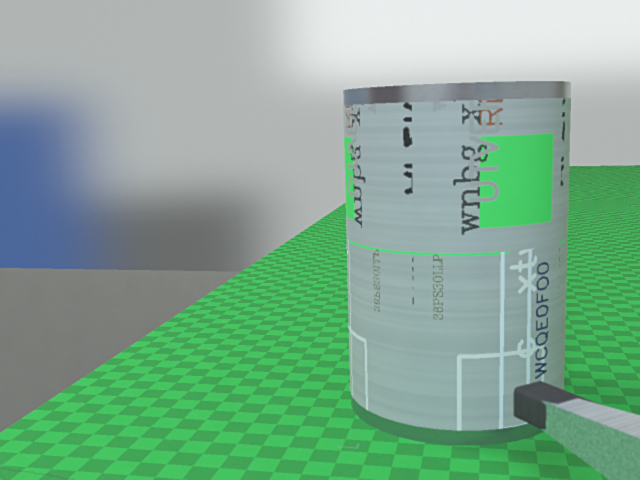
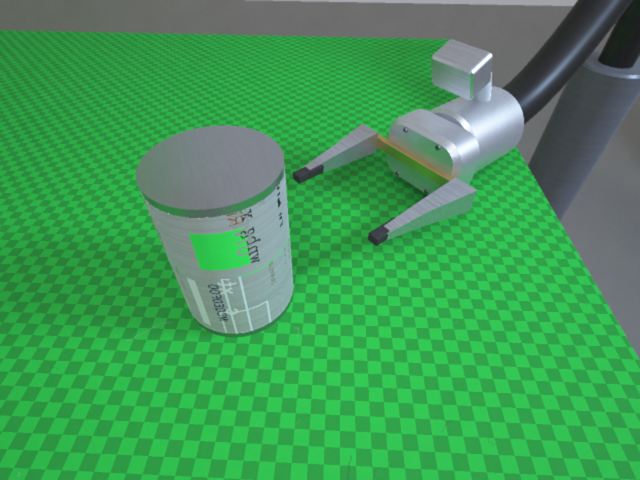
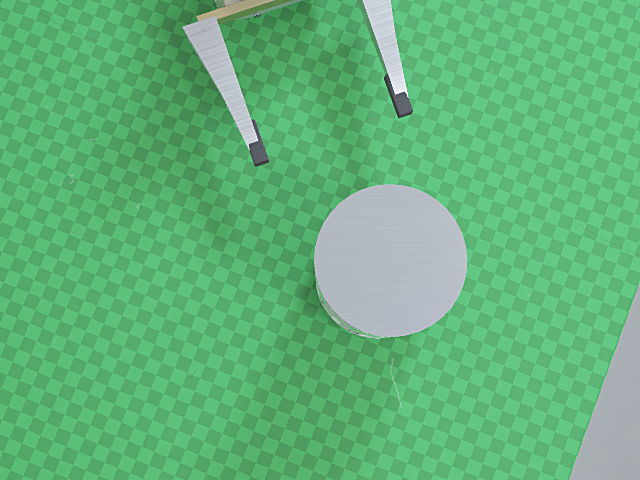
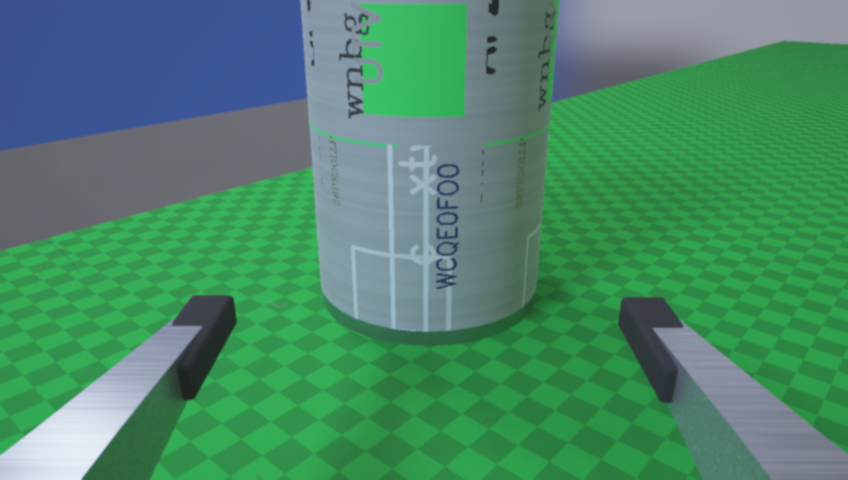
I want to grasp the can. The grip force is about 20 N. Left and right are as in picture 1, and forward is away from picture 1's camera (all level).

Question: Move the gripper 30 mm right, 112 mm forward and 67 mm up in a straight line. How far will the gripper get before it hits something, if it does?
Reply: About 71 mm
